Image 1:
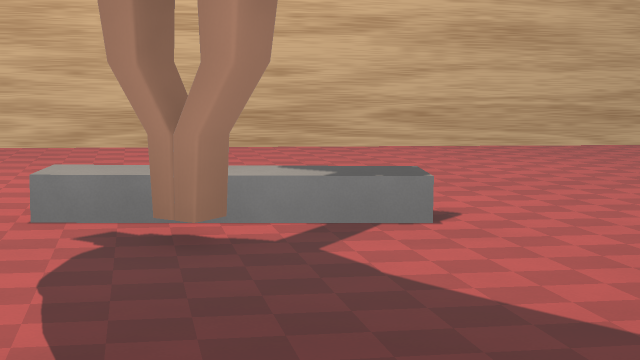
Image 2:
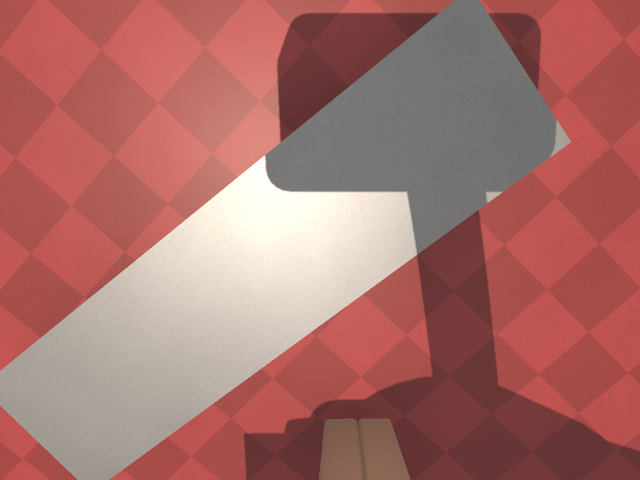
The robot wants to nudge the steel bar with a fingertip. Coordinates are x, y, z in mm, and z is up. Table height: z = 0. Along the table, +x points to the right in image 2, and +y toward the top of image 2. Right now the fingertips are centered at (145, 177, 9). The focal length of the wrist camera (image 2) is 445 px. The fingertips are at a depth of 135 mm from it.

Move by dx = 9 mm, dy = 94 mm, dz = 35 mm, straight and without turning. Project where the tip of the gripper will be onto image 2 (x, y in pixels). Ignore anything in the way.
(431, 119)

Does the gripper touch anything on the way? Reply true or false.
false
